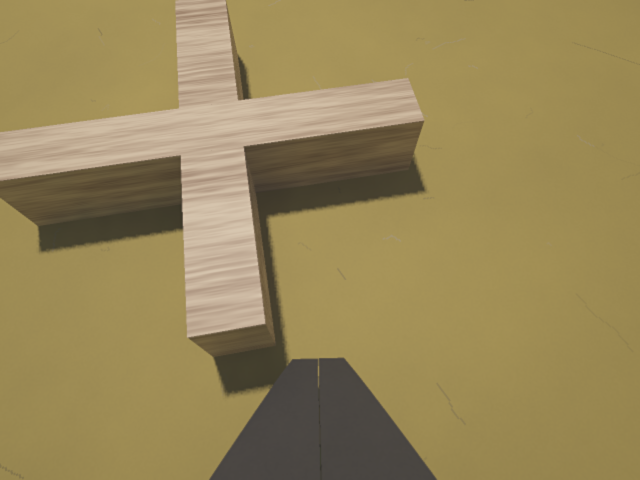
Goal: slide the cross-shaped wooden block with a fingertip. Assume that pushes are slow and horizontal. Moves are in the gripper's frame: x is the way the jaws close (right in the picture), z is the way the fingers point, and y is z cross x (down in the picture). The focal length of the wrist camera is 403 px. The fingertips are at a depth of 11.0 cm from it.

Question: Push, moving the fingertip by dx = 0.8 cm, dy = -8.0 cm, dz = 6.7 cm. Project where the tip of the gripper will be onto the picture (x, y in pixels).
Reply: [332, 89]

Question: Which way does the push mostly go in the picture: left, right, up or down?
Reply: up

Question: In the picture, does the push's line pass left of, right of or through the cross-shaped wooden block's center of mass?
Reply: Right of it

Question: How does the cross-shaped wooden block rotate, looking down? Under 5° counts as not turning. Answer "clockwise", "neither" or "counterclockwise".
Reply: counterclockwise
